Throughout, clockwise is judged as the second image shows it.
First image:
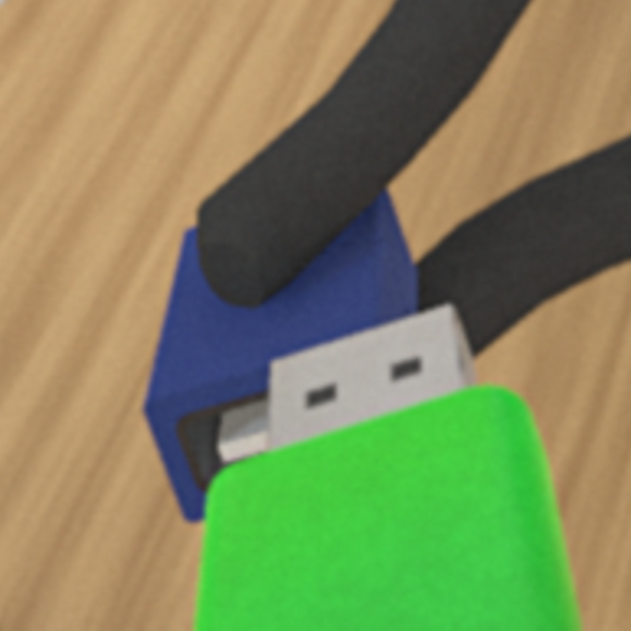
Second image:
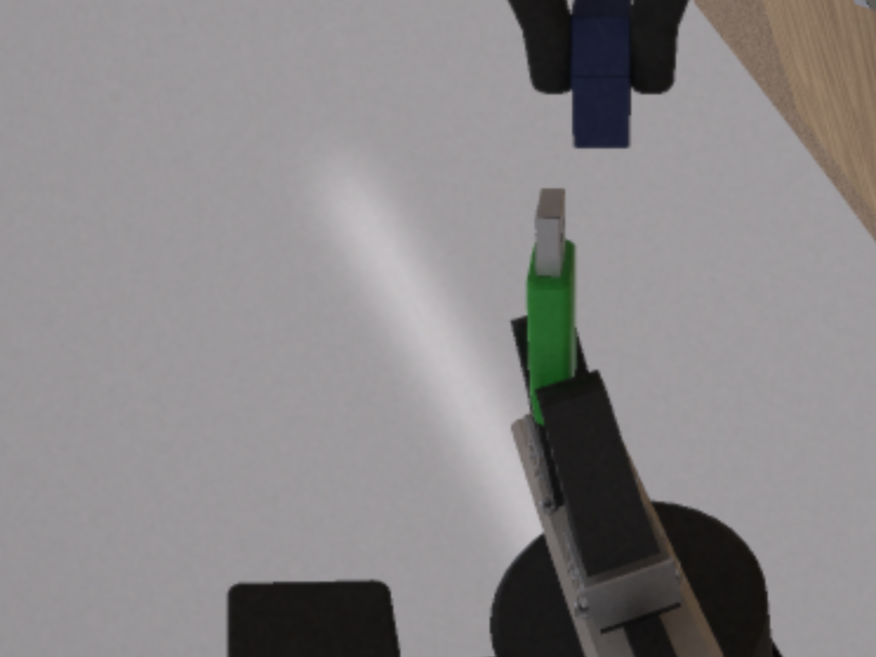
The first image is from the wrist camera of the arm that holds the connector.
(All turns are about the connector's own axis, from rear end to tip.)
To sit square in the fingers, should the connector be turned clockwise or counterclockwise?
counterclockwise

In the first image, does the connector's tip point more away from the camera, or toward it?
away
